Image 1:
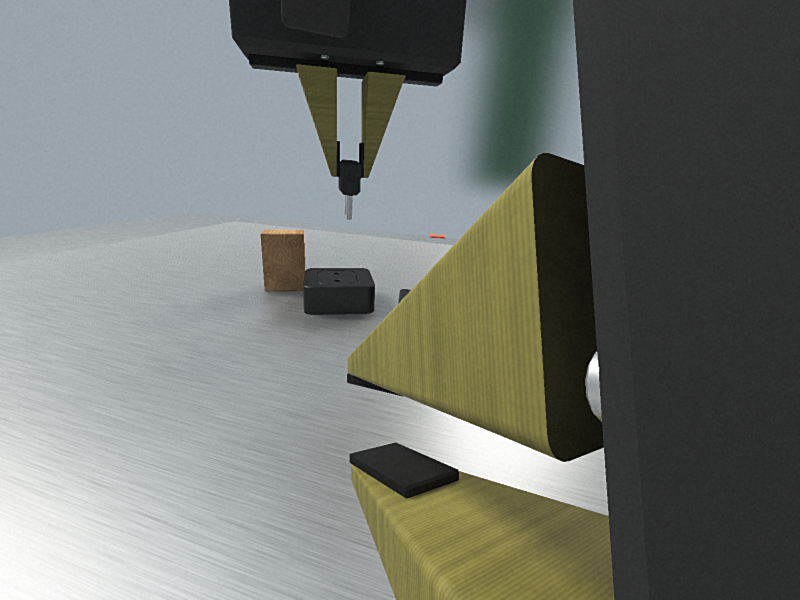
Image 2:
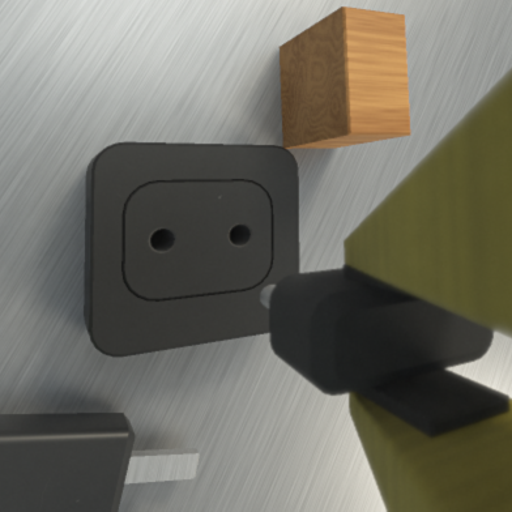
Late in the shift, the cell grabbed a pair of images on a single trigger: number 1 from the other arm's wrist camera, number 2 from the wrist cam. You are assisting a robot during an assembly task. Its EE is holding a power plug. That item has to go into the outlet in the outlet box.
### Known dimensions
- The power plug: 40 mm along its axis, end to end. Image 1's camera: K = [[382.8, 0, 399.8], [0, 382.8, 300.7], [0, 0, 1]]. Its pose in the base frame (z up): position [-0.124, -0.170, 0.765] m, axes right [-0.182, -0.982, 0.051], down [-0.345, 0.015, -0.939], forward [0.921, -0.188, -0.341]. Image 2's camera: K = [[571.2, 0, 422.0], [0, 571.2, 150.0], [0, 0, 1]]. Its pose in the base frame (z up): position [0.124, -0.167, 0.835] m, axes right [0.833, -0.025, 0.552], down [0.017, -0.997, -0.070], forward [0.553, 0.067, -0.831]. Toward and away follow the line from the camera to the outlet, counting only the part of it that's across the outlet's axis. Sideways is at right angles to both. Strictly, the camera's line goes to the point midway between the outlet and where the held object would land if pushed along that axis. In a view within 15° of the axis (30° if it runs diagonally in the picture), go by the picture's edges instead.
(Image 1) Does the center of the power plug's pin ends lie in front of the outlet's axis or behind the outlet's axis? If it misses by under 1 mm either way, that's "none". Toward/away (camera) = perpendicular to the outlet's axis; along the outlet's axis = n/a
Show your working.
Image 1: tip at (348, 217), outlet at (337, 276)
Image 2: tip at (316, 289), outlet at (202, 237)
Let g be the gap along the axis, d the offset away from image 1's camera, and s the offset to the right in image 1
s ≈ 8.4 mm
In image 1 it looks 45.0 mm out along the axis: 0.96 g + 0.29 d = 45.0
In image 2 it looks 24.1 mm out along the axis: 0.23 g + 0.94 d + 0.26 s = 24.1
Solving: g = 43.0 mm, d = 12.8 mm
So: Behind
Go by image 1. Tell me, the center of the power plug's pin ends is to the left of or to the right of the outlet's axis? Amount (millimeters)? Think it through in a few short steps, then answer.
Tip at (348, 217), outlet at (337, 276)
Gap along the axis ≈ 43.2 mm
Pushed straight in, it lands at (347, 272)
Its miss has a component of 10.9 px to the right
Scale that way ≈ 1.3 px/mm
Offset = 10.9 / 1.3 = 8.4 mm
So: Right, 8.4 mm
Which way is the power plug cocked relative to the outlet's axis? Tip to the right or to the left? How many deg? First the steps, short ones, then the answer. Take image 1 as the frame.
Tip at (348, 217)
30 mm back along its center line: (349, 175)
If it were straight, that would be at (348, 175)
The difference has a component of 1.0 px to the right
At about 1.39 px/mm, that's 1.0 / 1.39 = 0.7 mm
Its back end leans asin(0.7 / 30) = 1° that way, so its tip points to the left
So: Left, 1 degree
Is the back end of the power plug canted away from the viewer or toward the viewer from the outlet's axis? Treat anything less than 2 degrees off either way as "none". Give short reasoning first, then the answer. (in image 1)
If it were straight, the power plug would be seen about 82° from end-on
It's seen about 81° from end-on
Its back end leans 82 - 81 = 1° toward the viewer, so its tip points away from the viewer
So: none
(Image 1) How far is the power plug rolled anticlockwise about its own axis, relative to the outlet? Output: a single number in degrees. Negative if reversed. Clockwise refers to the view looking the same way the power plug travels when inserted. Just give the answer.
1
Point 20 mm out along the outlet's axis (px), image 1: (336, 250)
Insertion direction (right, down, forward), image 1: [-0.05, 0.94, 0.34]
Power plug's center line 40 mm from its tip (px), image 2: (419, 332)
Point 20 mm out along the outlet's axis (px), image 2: (223, 242)
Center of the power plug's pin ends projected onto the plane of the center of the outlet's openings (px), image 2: (251, 267)
